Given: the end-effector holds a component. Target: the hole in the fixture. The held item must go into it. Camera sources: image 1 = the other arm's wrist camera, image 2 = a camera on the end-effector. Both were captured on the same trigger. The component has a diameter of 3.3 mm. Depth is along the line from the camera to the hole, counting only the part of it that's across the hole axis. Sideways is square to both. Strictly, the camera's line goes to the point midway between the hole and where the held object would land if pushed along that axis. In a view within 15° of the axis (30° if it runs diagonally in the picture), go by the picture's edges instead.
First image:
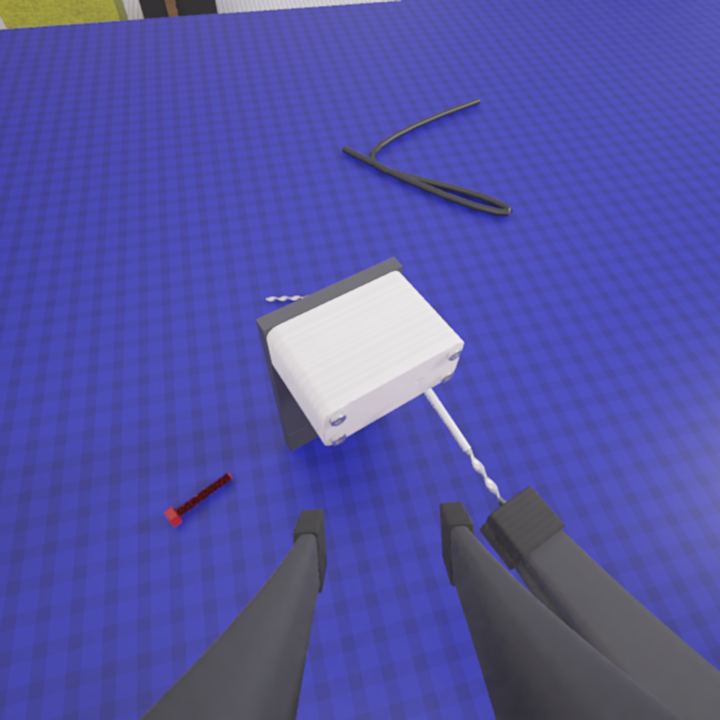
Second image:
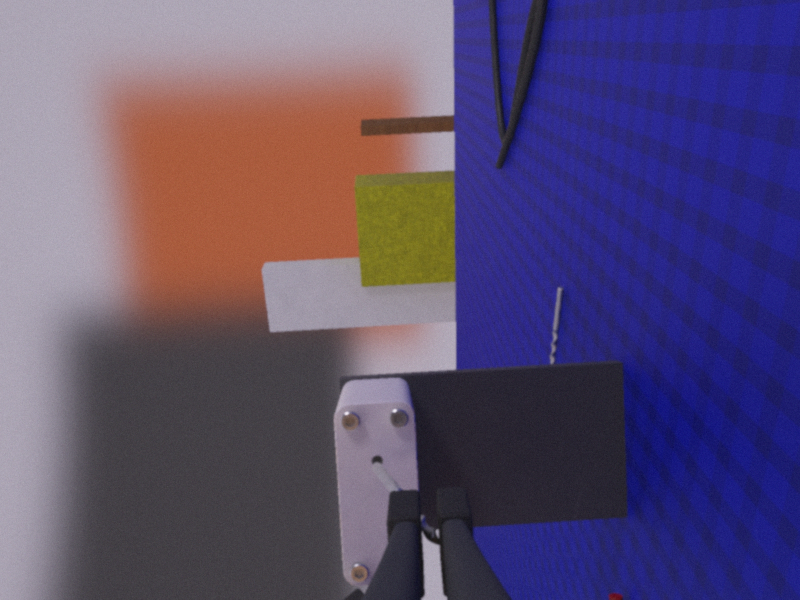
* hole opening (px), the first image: (419, 380)
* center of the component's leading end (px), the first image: (427, 390)
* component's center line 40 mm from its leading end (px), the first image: (487, 481)
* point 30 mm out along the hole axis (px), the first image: (469, 440)
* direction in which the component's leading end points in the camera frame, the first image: [-0.52, -0.82, 0.23]
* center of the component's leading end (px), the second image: (376, 466)
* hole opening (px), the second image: (377, 461)
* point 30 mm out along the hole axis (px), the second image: (376, 494)
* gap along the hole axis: 0.005 m
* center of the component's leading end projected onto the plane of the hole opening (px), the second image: (376, 461)
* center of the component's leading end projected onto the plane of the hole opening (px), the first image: (419, 380)
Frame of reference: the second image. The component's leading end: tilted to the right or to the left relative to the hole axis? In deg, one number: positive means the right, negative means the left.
-14
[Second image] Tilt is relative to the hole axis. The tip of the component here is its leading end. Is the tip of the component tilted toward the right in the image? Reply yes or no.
no
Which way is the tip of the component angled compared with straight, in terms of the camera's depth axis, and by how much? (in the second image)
Away from the camera, 2°
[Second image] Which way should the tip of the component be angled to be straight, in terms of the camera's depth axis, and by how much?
Toward the camera, 2°
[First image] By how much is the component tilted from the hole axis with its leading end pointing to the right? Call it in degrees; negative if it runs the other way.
+6
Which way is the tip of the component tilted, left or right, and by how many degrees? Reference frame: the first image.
Right, 6 degrees
